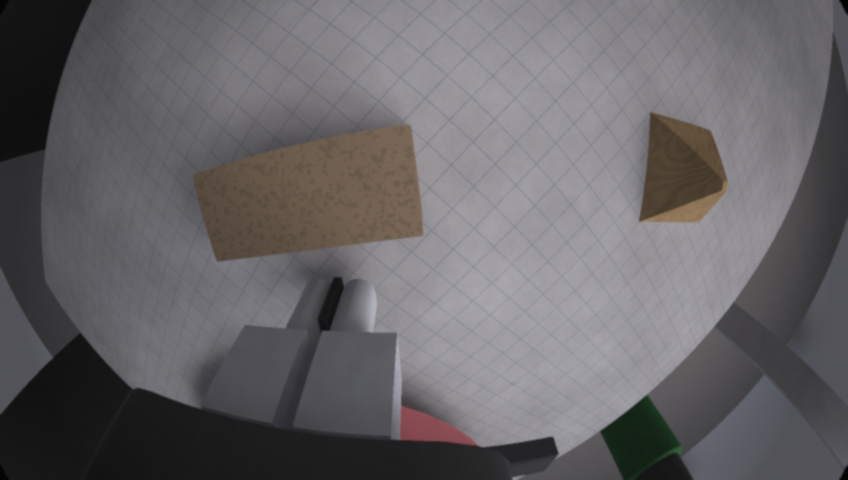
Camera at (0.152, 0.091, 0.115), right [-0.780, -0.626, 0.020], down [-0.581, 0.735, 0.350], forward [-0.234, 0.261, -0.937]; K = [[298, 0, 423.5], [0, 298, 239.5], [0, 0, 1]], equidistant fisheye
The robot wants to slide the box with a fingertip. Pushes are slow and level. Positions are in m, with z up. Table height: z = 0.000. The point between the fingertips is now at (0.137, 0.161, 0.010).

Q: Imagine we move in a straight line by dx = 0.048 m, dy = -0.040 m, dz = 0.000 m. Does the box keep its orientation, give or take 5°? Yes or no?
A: No

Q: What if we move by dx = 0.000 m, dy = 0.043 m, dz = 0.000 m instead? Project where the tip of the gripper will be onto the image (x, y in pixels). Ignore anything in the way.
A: (299, 351)
